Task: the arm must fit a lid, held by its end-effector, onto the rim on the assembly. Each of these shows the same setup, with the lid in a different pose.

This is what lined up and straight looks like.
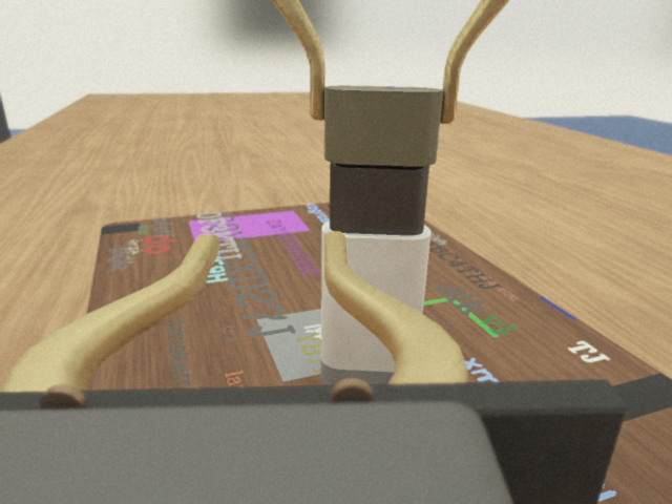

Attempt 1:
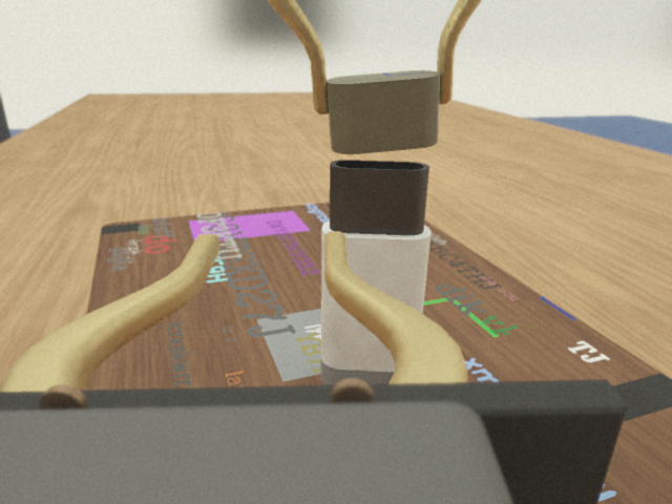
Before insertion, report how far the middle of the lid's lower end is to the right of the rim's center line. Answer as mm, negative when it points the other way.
+1.3
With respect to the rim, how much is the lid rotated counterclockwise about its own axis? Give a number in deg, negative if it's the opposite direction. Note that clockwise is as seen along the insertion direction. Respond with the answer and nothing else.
+10
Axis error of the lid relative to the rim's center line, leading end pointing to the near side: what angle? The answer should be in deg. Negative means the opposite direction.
-5
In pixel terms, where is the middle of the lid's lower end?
(384, 144)
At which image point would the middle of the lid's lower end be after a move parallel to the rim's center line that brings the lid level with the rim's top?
(383, 158)
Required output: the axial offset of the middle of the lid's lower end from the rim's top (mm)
5.3 mm
